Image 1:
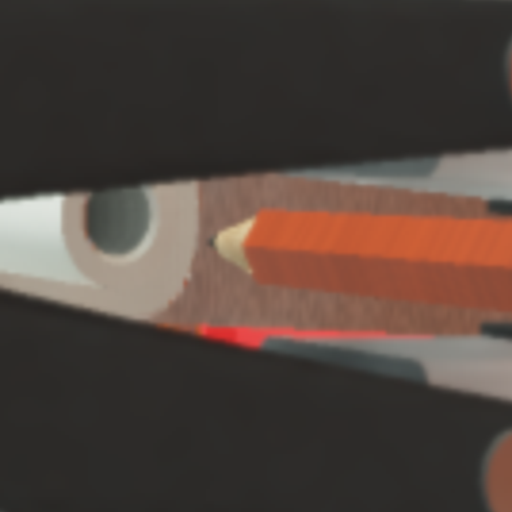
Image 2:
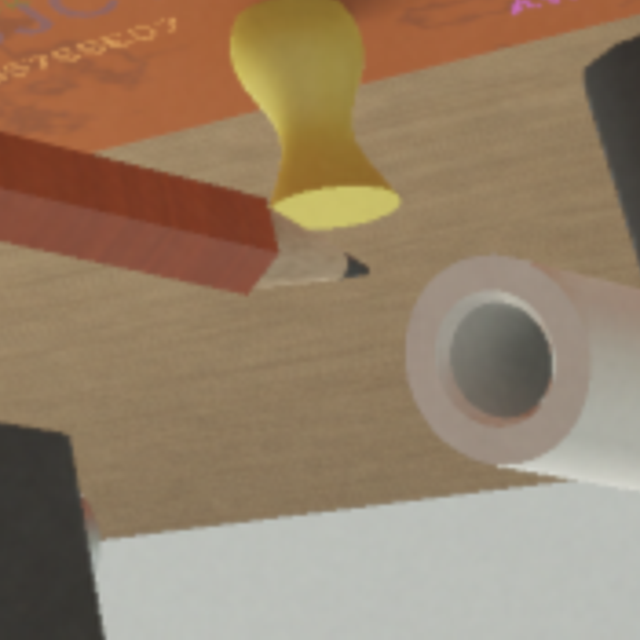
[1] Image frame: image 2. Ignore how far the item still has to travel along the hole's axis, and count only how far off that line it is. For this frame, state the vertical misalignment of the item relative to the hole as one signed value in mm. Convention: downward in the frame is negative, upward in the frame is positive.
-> +4 mm

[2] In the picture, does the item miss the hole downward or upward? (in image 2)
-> It misses upward in the picture.
